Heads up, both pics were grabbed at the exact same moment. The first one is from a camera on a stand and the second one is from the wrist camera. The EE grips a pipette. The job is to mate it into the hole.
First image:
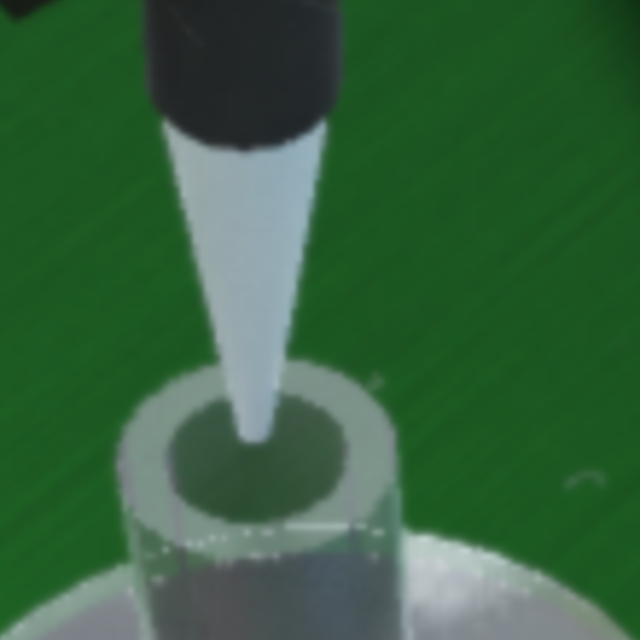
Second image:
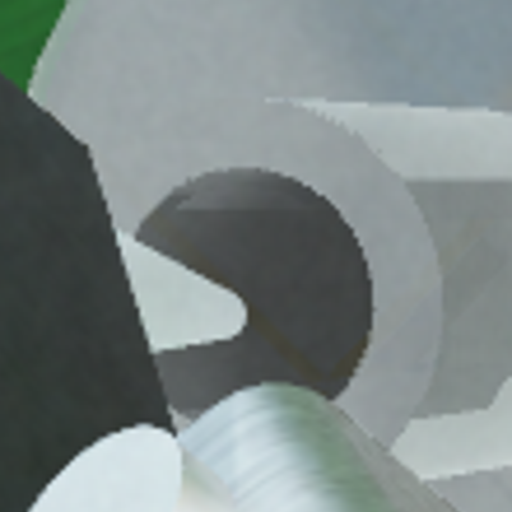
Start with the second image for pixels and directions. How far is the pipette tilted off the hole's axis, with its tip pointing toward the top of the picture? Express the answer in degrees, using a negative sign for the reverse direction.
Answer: -5
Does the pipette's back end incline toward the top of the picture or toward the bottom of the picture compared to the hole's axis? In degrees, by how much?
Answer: up, 5°
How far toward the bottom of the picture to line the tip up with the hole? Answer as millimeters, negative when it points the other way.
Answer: -1
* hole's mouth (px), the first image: (257, 456)
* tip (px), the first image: (254, 430)
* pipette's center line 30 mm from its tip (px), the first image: (245, 128)
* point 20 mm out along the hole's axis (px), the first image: (232, 247)
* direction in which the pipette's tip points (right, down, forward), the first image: [-0.09, 0.60, 0.80]
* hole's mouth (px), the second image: (244, 301)
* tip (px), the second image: (224, 315)
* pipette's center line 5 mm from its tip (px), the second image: (180, 307)
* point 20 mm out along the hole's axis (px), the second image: (71, 311)
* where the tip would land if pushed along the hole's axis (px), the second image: (239, 314)
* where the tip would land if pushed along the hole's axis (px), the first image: (256, 450)
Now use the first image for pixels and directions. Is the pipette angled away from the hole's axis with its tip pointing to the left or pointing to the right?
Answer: left
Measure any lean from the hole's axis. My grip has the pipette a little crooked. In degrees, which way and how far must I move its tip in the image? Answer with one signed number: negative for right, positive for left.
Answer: -3°
